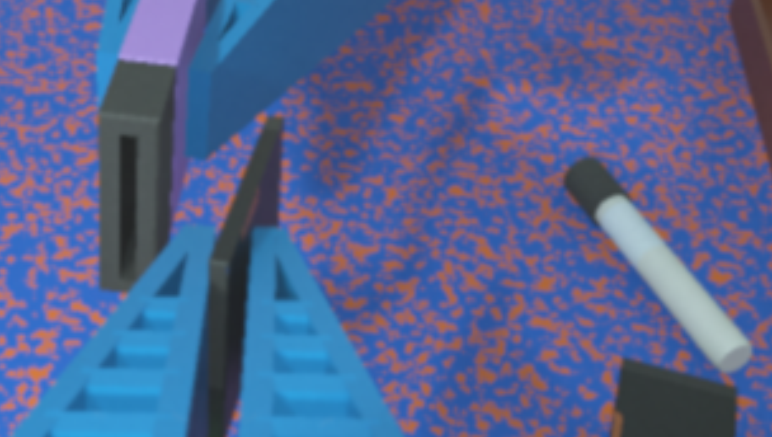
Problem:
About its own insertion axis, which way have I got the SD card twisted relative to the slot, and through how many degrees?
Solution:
Counterclockwise, through 3 degrees.
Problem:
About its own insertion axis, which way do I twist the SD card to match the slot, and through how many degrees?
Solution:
Clockwise, through 3 degrees.
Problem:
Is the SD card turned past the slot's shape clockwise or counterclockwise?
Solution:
counterclockwise
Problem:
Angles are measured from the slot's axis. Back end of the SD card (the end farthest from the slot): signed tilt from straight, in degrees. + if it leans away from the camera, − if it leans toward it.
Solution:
-4°
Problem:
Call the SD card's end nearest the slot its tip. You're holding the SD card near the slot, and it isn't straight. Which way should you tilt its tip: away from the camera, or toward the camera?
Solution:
toward
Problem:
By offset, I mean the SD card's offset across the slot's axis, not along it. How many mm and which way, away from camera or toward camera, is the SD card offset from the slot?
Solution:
11.1 mm toward the camera.
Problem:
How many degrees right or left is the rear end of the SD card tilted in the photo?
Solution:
7° left.
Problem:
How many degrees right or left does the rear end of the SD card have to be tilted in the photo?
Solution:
7° right.
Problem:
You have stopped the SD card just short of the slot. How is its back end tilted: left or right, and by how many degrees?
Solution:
Left, 7°
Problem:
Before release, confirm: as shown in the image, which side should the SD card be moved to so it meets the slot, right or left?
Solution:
Left
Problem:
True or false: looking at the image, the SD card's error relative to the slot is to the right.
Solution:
True
